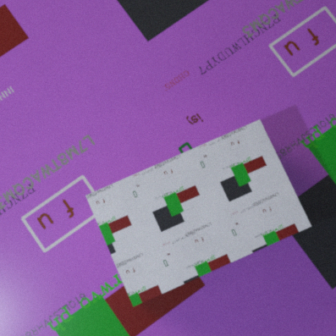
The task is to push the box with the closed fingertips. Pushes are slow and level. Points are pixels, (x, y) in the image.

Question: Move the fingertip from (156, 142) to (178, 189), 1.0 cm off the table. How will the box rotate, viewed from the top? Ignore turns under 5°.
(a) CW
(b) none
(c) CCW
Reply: b
